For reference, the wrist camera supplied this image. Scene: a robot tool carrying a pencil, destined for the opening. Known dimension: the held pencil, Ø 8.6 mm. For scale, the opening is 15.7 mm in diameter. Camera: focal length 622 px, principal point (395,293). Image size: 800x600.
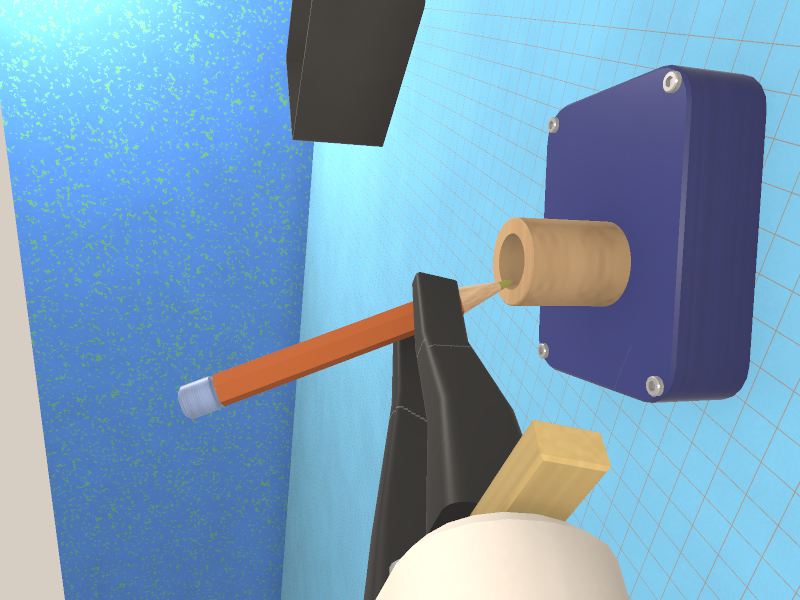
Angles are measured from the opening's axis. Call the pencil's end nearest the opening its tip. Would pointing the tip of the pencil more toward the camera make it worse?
Yes
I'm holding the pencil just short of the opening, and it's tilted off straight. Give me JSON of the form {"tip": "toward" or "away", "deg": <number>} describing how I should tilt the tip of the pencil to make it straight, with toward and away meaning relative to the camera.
{"tip": "away", "deg": 6}
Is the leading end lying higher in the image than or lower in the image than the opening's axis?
lower
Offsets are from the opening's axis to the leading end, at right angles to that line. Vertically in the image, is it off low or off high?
Low
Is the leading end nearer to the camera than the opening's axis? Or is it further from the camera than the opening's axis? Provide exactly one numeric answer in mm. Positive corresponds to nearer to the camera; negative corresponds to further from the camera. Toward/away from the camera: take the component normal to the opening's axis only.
5
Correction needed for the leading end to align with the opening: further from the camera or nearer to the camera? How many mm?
5 mm further
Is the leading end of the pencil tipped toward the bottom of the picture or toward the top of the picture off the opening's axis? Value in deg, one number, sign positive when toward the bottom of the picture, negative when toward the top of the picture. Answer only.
-21
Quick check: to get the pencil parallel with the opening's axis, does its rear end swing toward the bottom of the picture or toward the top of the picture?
up
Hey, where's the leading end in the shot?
(512,281)
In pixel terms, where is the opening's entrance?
(511,261)
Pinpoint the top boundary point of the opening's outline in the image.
(512,233)
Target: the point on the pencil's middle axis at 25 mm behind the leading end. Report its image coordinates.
(427,313)
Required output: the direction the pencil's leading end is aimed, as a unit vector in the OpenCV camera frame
[0.93, -0.34, 0.14]
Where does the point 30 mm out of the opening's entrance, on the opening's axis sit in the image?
(408,258)
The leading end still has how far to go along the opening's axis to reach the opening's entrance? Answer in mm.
2 mm
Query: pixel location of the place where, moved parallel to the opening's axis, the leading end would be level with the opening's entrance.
(519,281)
